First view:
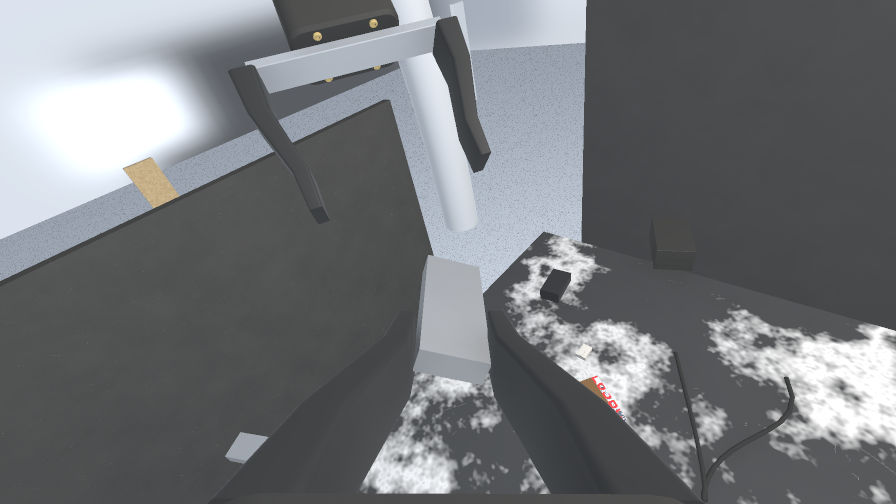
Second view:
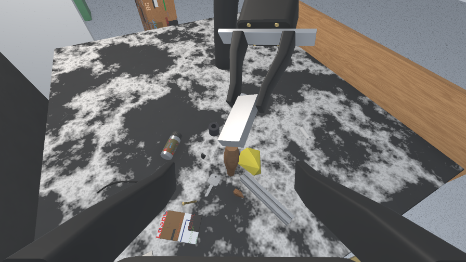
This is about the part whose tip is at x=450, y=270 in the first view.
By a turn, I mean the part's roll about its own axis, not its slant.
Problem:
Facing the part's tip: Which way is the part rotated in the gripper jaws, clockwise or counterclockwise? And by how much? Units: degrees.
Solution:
17° counterclockwise

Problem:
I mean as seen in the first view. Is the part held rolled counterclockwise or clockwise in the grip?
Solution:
clockwise

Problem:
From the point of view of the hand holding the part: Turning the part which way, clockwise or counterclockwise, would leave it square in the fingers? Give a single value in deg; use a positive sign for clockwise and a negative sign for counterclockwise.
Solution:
-17
